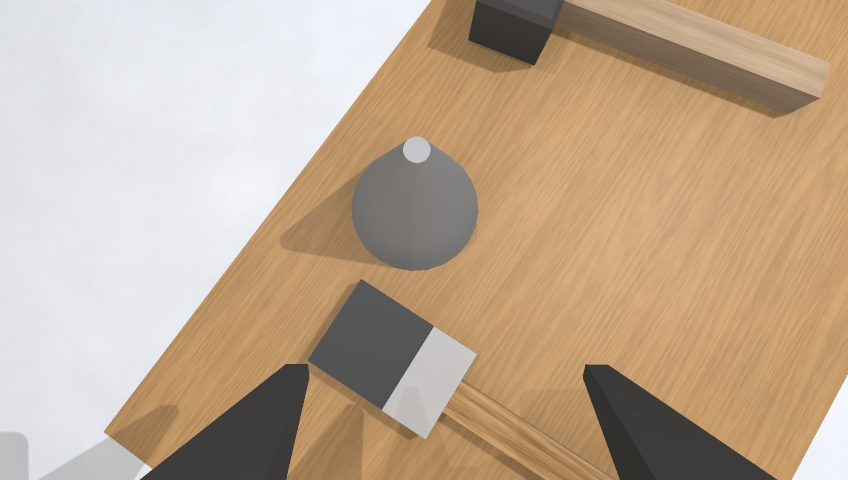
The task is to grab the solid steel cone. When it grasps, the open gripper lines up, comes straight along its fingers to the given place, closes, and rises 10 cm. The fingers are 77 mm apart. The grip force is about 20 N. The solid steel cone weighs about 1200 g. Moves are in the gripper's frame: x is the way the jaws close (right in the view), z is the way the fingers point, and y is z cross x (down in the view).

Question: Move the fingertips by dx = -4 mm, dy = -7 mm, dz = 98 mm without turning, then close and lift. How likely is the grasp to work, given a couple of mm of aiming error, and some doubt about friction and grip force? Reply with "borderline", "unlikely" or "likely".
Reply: unlikely

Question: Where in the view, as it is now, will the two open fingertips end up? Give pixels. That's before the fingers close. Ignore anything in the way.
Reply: (341, 207) and (508, 209)

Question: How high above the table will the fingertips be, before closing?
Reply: 45 mm

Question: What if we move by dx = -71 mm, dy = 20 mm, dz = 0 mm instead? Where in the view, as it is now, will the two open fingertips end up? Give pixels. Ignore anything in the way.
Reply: (72, 420) and (336, 420)

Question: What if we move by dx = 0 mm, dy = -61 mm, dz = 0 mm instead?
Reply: (282, 157) and (631, 161)

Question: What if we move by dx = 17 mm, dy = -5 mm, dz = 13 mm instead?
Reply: (372, 325) and (627, 326)

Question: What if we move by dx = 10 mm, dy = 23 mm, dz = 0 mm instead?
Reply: (350, 427) and (604, 426)

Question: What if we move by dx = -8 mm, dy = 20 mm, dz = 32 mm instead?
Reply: (309, 348) and (522, 348)

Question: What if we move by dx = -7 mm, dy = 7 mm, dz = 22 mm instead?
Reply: (301, 338) and (536, 339)

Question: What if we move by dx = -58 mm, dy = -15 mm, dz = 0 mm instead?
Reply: (78, 325) and (375, 326)
